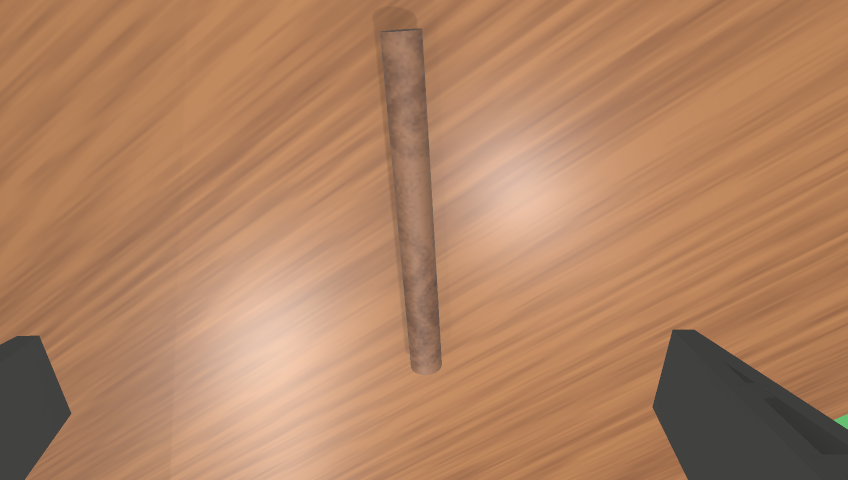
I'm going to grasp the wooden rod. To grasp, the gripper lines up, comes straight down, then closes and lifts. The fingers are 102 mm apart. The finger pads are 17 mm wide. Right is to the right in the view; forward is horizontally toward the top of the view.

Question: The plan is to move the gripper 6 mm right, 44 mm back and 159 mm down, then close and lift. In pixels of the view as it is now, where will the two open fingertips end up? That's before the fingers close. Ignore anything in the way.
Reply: (308, 227) and (513, 226)

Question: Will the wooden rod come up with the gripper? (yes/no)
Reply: no

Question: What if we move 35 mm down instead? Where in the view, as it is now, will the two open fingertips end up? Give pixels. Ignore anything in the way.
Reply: (155, 274) and (595, 270)

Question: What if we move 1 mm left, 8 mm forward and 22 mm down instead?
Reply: (111, 270) and (619, 266)

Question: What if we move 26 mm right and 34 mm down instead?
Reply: (265, 274) and (705, 270)
